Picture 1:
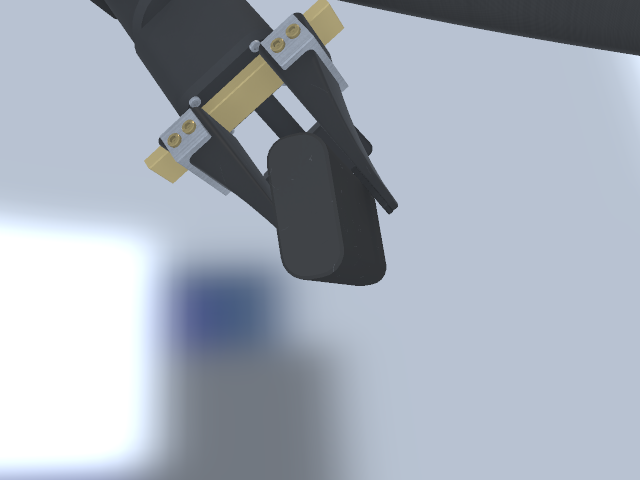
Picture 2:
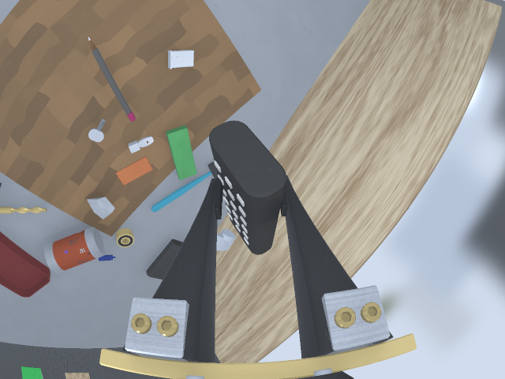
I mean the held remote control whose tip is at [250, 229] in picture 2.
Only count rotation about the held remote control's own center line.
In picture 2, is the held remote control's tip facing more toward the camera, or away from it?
Away

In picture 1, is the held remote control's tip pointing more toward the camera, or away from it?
Toward

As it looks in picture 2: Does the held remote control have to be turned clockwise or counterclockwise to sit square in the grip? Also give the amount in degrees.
30° clockwise
